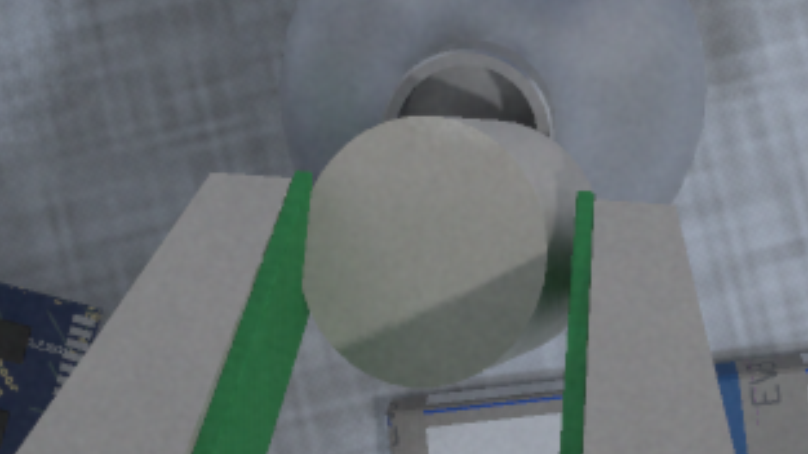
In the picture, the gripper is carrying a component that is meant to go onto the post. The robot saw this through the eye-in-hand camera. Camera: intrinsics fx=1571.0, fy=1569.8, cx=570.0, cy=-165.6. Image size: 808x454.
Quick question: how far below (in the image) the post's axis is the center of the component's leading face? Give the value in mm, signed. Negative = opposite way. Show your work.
Leading end at [491, 237], post at [466, 136]
Gap along the axis ≈ 5.3 mm
Pushed straight on, it lands at [494, 226]
Its miss has a component of 89.6 px toward the bottom of the picture
Scale that way ≈ 9.15 px/mm
Offset = 89.6 / 9.15 = 9.8 mm
Answer: 9.8

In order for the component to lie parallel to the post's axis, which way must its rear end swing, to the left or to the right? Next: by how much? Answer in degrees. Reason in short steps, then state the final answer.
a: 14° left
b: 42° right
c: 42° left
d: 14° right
Leading end at [491, 237]
20 mm back along its center line: [428, 248]
If it were straight, that would be at [477, 285]
The difference has a component of 49.7 px to the left
At about 10.61 px/mm, that's 49.7 / 10.61 = 4.7 mm
Its rear end leans asin(4.7 / 20) = 14° that way, so its leading end points to the right
Answer: d

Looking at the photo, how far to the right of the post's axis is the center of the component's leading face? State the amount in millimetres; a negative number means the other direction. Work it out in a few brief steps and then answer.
Leading end at [491, 237], post at [466, 136]
Gap along the axis ≈ 5.3 mm
Pushed straight on, it lands at [494, 226]
Its miss has a component of 28.5 px to the right
Scale that way ≈ 9.08 px/mm
Offset = 28.5 / 9.08 = 3.1 mm
Answer: 3.1

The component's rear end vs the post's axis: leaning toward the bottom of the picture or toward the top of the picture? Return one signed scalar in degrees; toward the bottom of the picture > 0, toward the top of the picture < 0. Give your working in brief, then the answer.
Leading end at [491, 237]
20 mm back along its center line: [428, 248]
If it were straight, that would be at [477, 285]
The difference has a component of 34.8 px toward the top of the picture
At about 10.71 px/mm, that's 34.8 / 10.71 = 3.2 mm
Its rear end leans asin(3.2 / 20) = 9° that way, so its leading end points toward the bottom of the picture
Answer: -9

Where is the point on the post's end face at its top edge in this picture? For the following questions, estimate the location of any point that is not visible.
[466, 49]

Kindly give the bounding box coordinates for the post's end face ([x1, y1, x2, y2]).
[379, 49, 552, 224]

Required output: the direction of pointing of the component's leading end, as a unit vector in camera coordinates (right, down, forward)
[0.25, 0.19, 0.95]

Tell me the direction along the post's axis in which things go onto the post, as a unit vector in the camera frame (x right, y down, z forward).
[0.02, 0.03, 1.00]

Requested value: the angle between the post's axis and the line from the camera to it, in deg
10°
